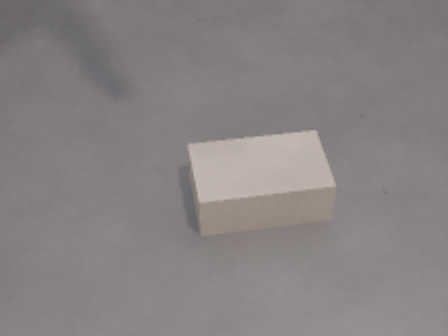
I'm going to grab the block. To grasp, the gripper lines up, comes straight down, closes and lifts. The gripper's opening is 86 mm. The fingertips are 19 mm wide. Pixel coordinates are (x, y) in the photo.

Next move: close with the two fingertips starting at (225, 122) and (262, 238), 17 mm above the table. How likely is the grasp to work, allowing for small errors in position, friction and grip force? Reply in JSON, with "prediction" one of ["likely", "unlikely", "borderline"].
{"prediction": "likely"}
